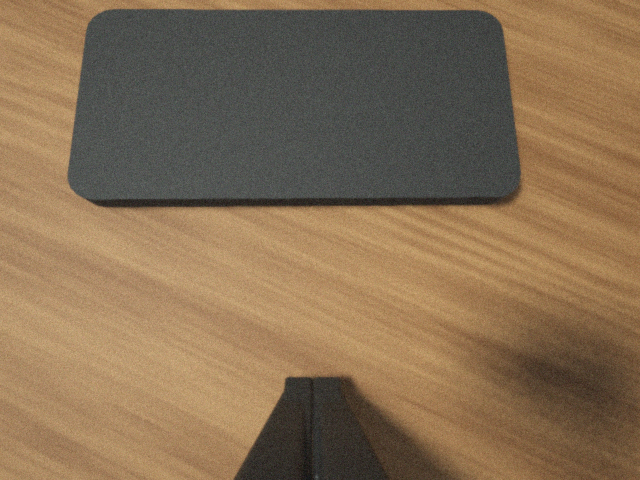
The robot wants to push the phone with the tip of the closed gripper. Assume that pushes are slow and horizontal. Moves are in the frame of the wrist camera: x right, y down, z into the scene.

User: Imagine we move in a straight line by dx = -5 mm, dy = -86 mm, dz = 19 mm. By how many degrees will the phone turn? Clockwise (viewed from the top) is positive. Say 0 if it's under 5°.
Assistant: 0
